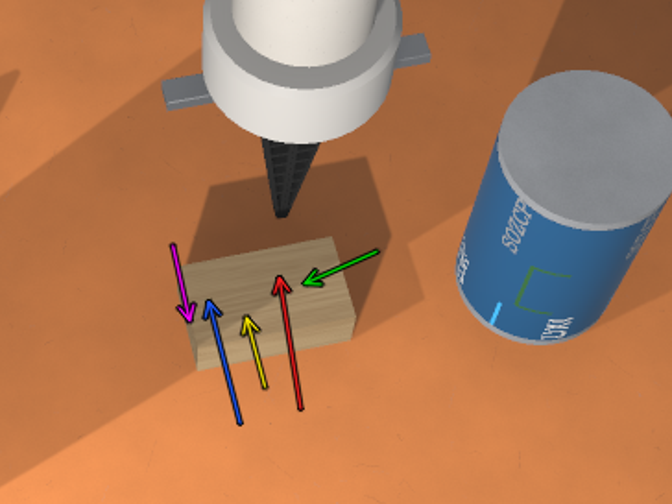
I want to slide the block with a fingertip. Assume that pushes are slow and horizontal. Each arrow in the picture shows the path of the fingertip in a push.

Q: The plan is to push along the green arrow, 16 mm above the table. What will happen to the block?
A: It slides along with almost no turn.
